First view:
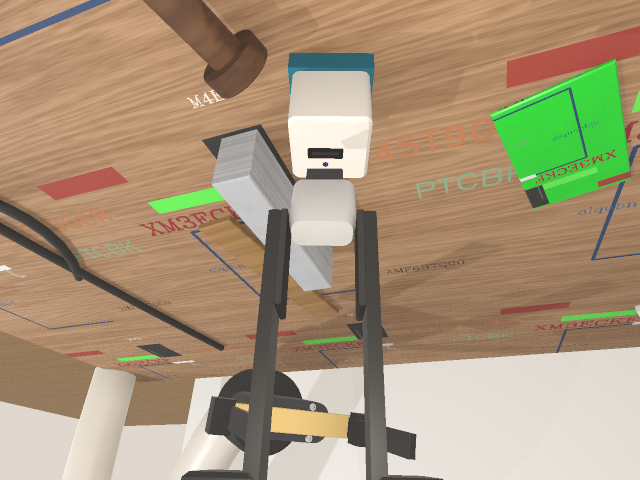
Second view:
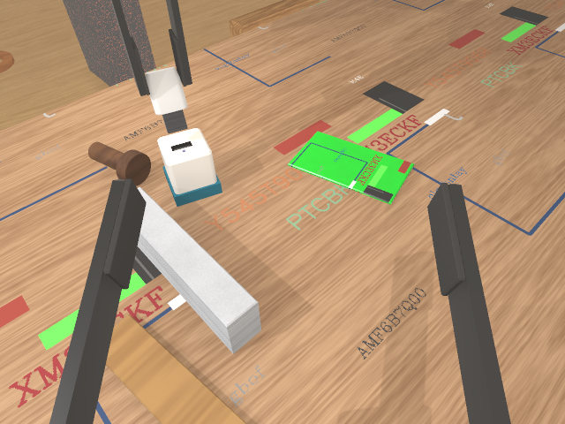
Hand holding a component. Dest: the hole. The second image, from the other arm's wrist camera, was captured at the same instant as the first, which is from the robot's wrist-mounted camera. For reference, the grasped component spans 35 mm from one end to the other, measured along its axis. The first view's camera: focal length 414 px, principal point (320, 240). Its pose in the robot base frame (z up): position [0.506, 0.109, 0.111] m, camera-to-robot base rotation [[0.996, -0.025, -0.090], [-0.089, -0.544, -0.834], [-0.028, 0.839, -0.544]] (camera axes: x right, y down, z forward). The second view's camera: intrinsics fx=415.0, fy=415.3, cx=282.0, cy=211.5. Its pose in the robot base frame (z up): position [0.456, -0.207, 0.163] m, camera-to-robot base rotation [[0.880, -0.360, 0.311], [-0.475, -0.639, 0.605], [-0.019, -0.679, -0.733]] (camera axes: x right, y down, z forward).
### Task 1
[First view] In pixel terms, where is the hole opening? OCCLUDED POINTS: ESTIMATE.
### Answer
(325, 153)
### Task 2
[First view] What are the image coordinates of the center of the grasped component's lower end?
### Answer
(324, 174)
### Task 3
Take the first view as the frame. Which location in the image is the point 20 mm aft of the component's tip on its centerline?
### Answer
(323, 204)
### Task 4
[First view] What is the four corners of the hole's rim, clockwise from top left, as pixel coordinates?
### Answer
(307, 148), (343, 148), (343, 158), (307, 158)
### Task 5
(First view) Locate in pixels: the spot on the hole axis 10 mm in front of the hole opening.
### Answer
(324, 174)
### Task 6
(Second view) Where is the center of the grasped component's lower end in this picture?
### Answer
(177, 130)
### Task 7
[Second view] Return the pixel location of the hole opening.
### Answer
(181, 146)
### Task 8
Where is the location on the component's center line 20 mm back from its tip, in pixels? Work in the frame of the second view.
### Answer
(167, 97)
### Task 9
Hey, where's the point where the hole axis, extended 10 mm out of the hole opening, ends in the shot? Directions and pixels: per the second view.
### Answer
(178, 132)
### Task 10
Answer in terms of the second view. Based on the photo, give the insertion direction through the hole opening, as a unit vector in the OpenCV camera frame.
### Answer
[0.02, 0.68, 0.73]
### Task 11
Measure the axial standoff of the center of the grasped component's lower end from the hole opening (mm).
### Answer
10.9
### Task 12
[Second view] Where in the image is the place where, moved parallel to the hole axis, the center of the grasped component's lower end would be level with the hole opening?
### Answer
(181, 145)
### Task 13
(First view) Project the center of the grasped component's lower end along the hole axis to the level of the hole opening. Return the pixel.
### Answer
(325, 151)
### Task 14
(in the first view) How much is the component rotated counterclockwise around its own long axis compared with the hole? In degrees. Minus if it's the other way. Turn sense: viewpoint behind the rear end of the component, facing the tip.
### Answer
0
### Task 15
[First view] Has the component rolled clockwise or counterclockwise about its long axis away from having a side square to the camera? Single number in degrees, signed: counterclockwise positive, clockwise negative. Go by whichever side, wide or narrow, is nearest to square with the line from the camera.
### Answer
+2
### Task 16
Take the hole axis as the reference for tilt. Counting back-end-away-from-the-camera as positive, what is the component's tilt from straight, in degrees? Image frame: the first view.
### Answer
-21 degrees
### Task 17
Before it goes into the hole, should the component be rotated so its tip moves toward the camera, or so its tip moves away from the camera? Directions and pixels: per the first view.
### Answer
It should be rotated so its tip moves toward the camera.
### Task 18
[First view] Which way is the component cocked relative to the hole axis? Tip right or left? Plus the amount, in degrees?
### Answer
1° right
